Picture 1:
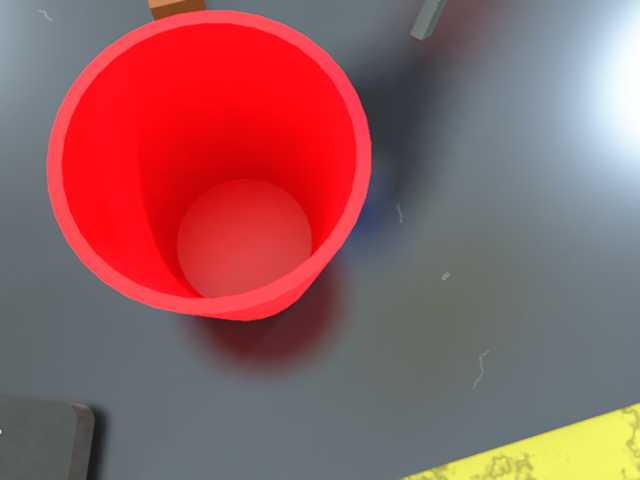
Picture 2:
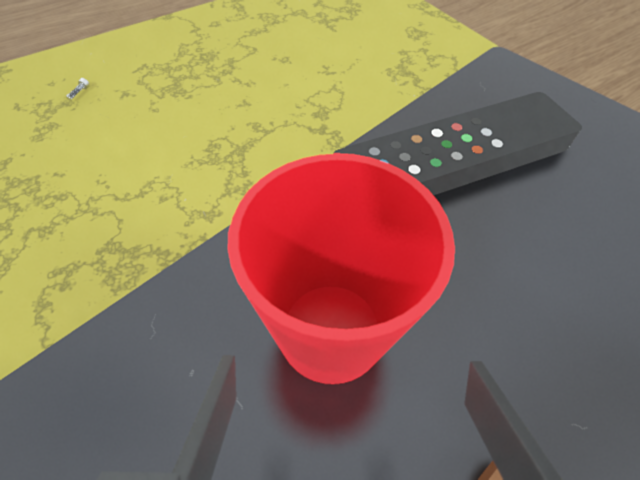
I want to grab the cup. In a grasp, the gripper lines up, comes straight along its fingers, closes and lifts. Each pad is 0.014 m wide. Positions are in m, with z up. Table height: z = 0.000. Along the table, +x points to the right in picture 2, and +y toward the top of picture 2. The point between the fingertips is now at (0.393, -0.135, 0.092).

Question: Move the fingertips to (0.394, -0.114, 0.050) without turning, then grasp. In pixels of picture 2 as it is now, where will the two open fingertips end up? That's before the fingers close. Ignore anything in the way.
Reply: (261, 355) and (424, 358)

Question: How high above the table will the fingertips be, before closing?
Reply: 0.050 m

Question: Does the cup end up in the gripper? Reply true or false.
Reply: false

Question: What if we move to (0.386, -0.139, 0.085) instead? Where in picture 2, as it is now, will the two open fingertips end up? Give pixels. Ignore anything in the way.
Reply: (215, 398) and (438, 404)
